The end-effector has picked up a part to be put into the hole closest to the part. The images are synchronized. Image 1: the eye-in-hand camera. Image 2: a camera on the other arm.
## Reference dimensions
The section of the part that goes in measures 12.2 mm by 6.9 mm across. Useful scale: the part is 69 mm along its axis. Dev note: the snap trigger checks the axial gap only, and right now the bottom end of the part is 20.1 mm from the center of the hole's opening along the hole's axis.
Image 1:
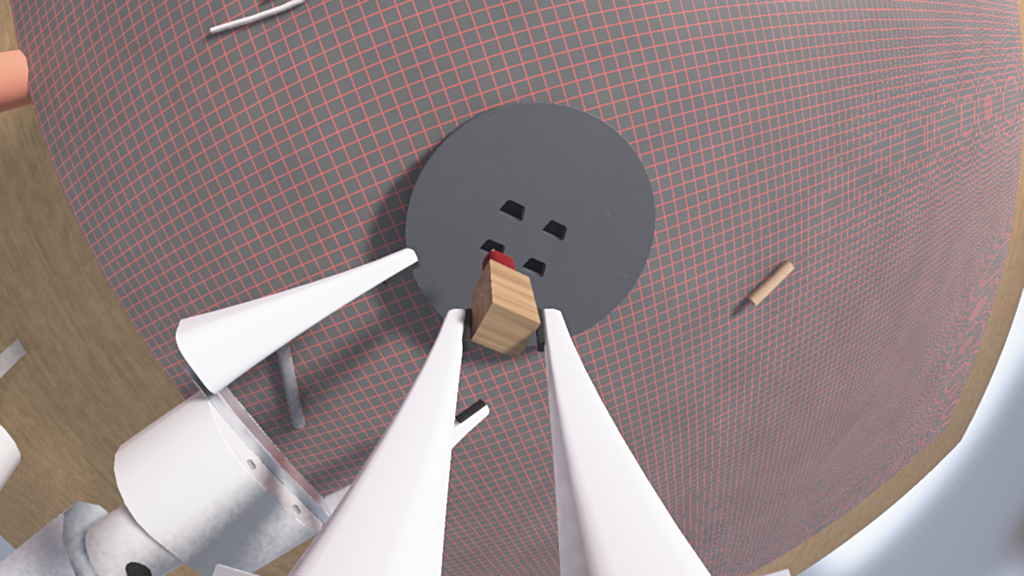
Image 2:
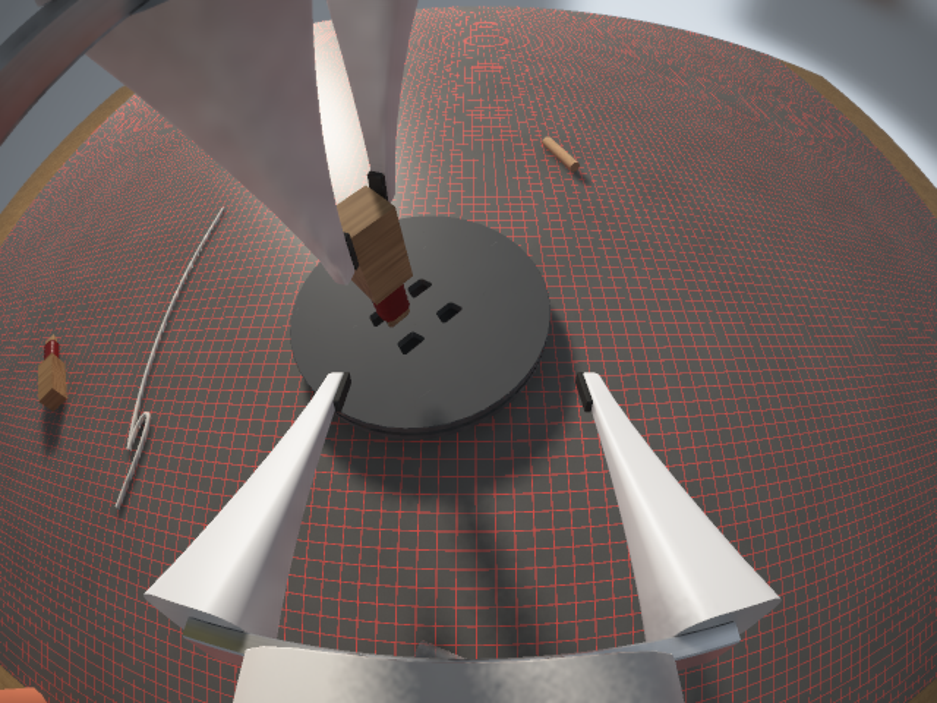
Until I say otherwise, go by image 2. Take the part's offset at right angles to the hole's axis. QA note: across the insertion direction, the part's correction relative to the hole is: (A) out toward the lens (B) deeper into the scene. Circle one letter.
A
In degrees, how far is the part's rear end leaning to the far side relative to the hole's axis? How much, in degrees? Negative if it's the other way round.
-5
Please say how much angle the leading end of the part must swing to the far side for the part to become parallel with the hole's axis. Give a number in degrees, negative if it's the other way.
-5
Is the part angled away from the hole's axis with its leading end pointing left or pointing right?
right
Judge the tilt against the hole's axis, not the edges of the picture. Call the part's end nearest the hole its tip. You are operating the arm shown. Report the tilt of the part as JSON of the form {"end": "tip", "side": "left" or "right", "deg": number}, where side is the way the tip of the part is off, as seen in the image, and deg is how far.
{"end": "tip", "side": "right", "deg": 3}
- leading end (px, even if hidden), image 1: [497, 257]
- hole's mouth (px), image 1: [493, 248]
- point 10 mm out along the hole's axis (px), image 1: [495, 255]
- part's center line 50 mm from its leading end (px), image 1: [502, 305]
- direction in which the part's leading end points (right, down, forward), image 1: [-0.07, -0.44, 0.90]
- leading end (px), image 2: [396, 317]
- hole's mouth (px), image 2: [409, 342]
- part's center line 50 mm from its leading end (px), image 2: [370, 247]
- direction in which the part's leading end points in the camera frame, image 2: [0.04, 0.43, 0.90]
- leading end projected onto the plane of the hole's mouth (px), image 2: [403, 341]
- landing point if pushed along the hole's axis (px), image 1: [492, 243]
